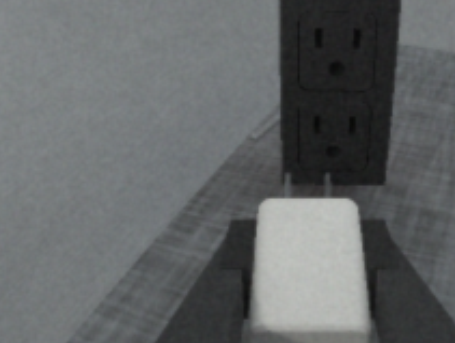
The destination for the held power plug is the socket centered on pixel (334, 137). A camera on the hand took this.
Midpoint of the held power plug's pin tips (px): (307, 192)
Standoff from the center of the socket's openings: 23.8 mm

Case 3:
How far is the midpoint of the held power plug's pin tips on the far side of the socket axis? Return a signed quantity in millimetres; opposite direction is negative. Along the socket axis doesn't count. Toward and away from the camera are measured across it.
7.2

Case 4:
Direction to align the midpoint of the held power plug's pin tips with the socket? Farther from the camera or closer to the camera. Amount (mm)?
Closer, 7.2 mm
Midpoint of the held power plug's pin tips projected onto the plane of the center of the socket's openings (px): (308, 155)
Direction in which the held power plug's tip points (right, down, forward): [0.01, -0.62, 0.78]
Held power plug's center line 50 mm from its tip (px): (308, 313)

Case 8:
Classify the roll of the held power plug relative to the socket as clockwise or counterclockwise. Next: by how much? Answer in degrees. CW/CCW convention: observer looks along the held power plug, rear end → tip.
0 degrees

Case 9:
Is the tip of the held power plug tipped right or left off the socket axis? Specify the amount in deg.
Left, 1 degree

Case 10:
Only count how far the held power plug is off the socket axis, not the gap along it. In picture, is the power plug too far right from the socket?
No

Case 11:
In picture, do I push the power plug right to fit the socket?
Yes

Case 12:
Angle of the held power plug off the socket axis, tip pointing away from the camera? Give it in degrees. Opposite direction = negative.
-5
